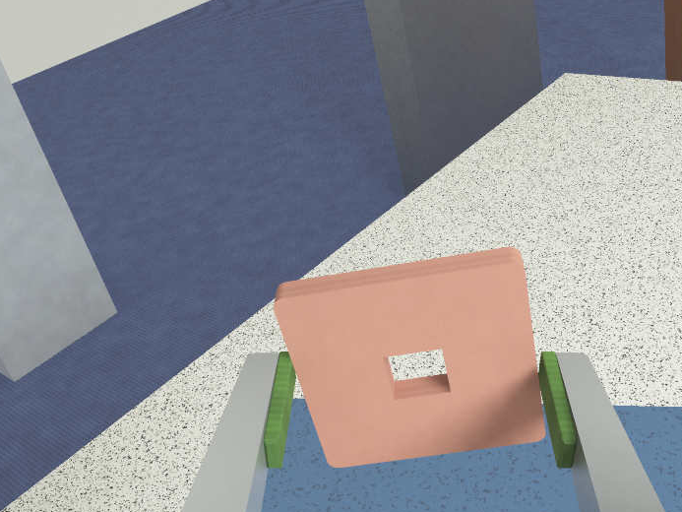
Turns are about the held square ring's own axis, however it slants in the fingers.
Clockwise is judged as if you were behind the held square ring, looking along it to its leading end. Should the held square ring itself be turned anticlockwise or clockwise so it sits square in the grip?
Clockwise
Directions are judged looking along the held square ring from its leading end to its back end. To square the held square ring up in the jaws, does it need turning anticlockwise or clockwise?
Anticlockwise
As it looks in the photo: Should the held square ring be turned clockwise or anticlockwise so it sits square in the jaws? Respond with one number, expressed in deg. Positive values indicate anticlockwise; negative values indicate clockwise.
-11
